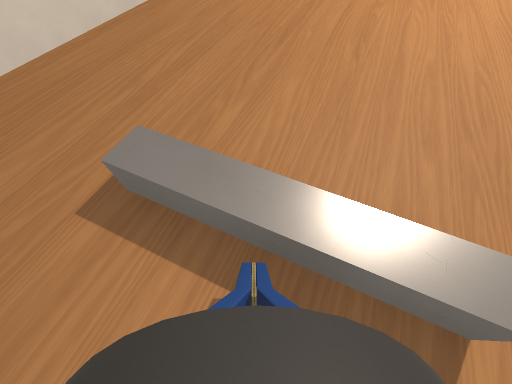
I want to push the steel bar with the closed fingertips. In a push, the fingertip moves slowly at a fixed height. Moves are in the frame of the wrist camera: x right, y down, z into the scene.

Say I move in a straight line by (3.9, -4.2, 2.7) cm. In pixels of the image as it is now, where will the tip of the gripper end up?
(319, 193)

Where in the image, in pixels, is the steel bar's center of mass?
(281, 217)

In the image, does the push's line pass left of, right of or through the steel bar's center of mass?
Right of it

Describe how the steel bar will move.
It slides, and turns counterclockwise by about 25° (seen from above).
